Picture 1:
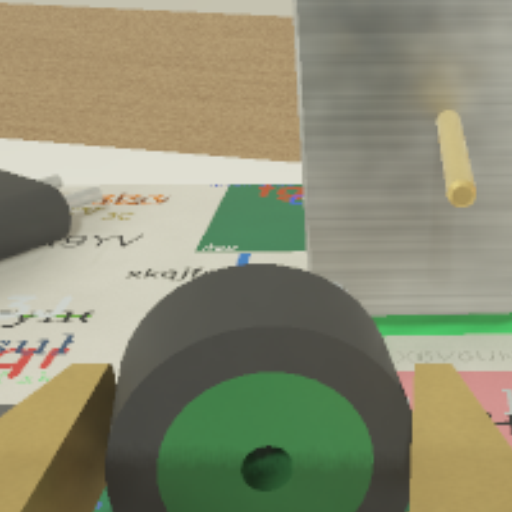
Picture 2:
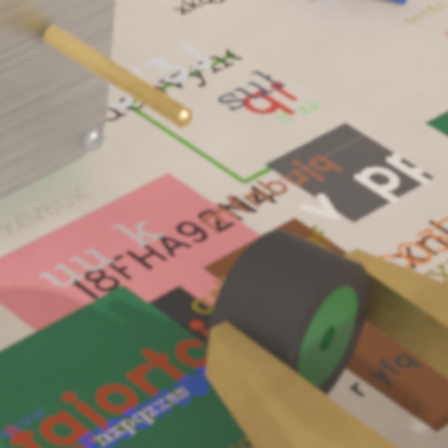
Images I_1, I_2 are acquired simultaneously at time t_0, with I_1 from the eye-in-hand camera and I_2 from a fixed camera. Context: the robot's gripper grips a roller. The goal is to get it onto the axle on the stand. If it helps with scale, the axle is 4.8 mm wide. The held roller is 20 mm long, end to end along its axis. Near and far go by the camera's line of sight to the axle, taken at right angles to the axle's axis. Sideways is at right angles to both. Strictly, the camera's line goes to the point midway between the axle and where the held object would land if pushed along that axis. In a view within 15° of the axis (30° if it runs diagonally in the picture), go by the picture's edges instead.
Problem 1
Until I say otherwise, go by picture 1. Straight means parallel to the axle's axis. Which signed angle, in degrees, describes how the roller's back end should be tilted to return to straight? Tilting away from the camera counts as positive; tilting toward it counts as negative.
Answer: +3°
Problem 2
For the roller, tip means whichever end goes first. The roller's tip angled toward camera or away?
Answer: away
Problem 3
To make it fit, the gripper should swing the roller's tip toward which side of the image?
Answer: Right
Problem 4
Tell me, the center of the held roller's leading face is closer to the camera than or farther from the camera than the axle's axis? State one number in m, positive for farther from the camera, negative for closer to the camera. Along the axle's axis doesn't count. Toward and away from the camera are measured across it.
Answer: 0.0106
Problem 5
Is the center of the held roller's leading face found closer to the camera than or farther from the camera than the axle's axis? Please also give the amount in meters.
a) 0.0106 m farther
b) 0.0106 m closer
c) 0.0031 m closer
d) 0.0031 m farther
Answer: a
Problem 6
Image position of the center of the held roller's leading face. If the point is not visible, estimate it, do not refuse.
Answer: (257, 387)
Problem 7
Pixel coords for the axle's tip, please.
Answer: (462, 195)
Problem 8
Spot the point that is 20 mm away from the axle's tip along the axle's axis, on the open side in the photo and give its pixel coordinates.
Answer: (470, 240)
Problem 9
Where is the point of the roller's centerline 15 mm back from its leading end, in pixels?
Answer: (264, 447)
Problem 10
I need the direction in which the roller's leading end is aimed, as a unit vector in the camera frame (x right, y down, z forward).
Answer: [-0.21, -0.38, 0.90]
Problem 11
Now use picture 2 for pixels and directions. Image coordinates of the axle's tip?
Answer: (187, 120)
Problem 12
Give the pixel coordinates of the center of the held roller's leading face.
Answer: (248, 302)
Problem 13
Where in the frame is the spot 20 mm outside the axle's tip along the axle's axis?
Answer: (251, 160)
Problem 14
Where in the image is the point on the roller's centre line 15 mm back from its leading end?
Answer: (309, 329)
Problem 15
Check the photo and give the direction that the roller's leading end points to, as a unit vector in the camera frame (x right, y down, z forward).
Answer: [-0.83, -0.31, 0.46]
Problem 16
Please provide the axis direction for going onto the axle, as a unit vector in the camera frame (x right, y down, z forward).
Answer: [-0.72, -0.41, 0.56]
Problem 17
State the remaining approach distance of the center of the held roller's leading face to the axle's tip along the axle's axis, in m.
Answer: 0.0471 m
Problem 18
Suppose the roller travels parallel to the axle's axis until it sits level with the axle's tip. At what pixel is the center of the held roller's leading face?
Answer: (95, 198)
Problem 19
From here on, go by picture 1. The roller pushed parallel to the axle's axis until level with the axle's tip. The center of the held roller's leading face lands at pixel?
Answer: (291, 247)
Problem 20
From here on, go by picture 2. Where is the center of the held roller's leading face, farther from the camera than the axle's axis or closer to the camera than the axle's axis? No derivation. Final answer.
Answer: closer
